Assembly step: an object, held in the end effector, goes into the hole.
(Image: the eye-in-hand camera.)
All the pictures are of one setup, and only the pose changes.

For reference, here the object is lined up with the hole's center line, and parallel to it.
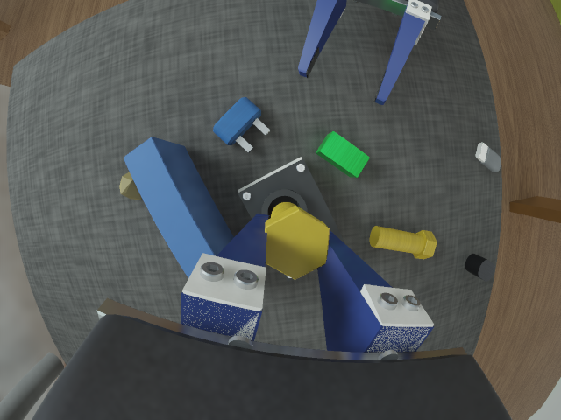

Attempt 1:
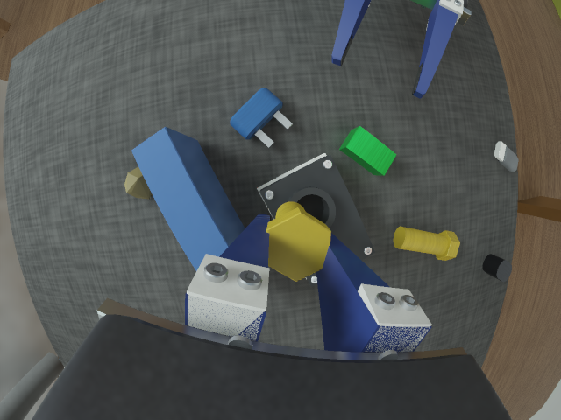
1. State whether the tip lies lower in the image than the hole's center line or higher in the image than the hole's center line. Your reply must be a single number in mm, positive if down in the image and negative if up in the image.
+2.4
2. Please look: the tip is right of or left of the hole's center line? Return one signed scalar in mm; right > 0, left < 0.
-15.0
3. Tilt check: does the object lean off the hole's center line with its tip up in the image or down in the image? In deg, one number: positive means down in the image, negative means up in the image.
-1.2
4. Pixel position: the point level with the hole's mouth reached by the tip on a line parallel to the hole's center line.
(290, 215)
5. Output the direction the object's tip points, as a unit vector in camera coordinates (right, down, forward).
[-0.01, -0.15, 0.99]
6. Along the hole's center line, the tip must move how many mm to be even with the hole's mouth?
Hard to tell from nearly end-on: probably 0 to 11 mm. A side view would help.

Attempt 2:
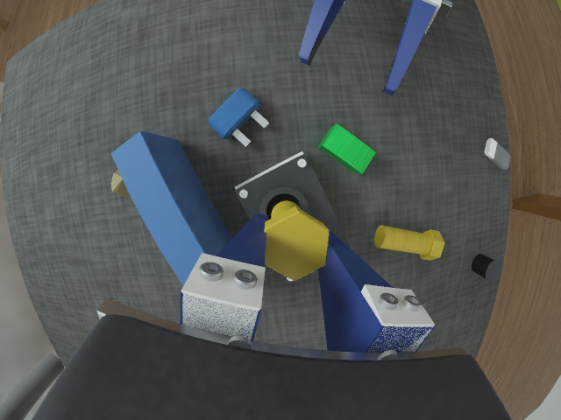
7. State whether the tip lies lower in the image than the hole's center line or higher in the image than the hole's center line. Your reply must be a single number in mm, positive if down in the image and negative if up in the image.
+2.0
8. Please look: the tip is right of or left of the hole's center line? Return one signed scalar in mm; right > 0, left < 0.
+1.1
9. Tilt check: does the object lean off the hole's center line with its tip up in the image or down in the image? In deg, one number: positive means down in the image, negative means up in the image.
0.0
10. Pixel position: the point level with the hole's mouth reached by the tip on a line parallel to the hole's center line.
(285, 214)
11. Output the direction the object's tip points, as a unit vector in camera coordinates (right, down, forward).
[-0.04, -0.16, 0.99]
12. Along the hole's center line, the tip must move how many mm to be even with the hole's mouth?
Hard to tell from nearly end-on: probably 0 to 14 mm. A side view would help.

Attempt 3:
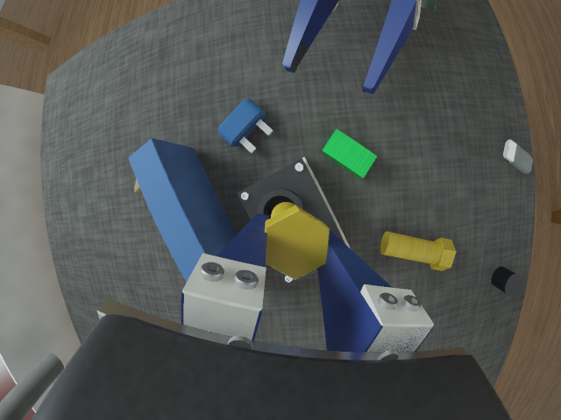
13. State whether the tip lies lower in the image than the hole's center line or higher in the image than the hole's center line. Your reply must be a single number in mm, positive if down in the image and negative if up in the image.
+1.1
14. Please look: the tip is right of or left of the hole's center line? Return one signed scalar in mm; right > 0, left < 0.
+6.3
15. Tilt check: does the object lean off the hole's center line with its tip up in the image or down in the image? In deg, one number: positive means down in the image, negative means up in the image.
-2.0
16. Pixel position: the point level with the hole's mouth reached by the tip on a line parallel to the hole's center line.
(288, 214)
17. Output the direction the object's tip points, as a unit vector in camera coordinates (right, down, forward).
[-0.04, -0.13, 0.99]
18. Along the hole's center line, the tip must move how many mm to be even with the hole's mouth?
Hard to tell from nearly end-on: probably 2 to 22 mm. A side view would help.

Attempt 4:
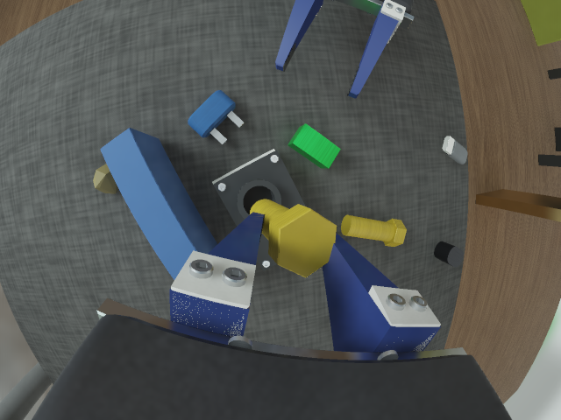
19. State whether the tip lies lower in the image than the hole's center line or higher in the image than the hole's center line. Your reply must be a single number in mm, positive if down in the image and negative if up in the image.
+4.8
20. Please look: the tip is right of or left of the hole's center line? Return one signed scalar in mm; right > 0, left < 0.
+0.8
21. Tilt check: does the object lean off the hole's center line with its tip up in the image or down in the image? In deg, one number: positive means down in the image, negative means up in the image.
-1.0
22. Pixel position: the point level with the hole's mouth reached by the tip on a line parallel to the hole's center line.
(260, 208)
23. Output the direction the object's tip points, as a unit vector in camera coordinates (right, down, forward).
[-0.33, -0.16, 0.93]
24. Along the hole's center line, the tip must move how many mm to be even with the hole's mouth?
Hard to tell from nearly end-on: probably 16 to 37 mm. A side view would help.

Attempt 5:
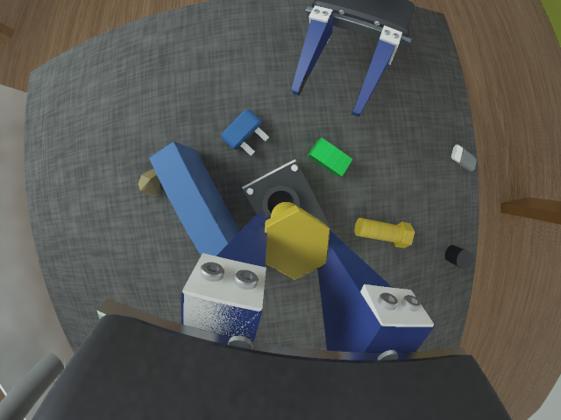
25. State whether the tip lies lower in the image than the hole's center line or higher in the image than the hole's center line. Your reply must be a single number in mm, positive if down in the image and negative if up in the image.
+2.2
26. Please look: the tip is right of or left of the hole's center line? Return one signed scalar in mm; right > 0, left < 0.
-0.2
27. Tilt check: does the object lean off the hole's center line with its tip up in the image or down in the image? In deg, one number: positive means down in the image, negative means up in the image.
-1.3
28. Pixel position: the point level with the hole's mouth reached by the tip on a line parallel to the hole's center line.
(280, 206)
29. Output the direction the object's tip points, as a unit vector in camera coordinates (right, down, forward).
[-0.04, -0.13, 0.99]
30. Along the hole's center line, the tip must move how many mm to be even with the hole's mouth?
Hard to tell from nearly end-on: probably 50 to 75 mm. A side view would help.

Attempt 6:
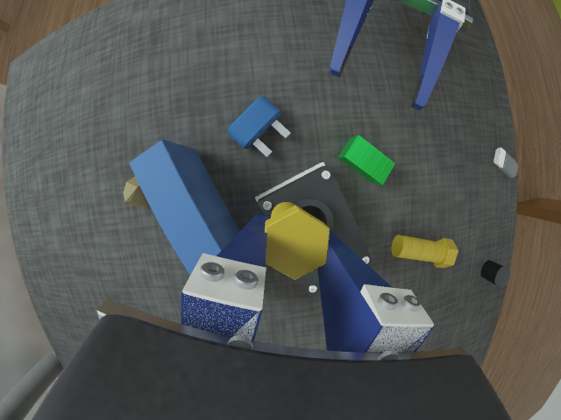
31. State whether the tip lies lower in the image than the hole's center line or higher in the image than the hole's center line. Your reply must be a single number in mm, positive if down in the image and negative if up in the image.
-5.4
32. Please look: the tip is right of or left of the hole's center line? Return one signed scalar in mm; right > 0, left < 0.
-16.8
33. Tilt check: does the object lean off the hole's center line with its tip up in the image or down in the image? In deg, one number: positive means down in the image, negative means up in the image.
0.0
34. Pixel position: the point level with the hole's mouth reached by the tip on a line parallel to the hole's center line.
(286, 216)
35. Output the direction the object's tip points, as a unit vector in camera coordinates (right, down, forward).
[-0.04, -0.13, 0.99]
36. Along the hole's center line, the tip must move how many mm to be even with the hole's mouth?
Hard to tell from nearly end-on: probably 0 to 10 mm. A side view would help.

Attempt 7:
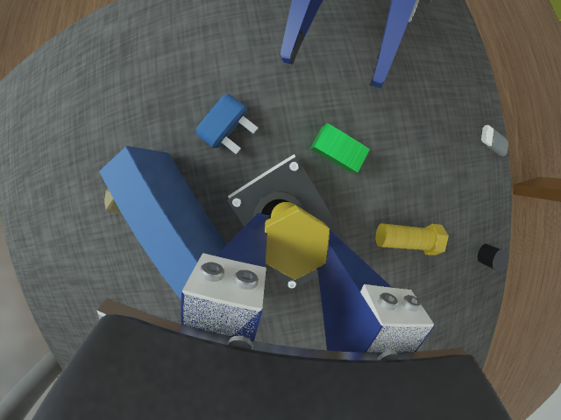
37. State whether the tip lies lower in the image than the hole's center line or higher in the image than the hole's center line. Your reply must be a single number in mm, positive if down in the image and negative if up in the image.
-0.4
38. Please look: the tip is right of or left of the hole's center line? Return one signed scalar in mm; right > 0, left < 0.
+4.8
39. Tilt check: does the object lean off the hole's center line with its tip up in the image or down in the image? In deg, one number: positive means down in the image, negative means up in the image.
0.0
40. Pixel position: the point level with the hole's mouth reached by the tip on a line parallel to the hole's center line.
(286, 216)
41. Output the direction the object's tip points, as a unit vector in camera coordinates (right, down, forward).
[-0.04, -0.13, 0.99]
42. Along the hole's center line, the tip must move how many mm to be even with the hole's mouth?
Hard to tell from nearly end-on: probably 0 to 8 mm. A side view would help.
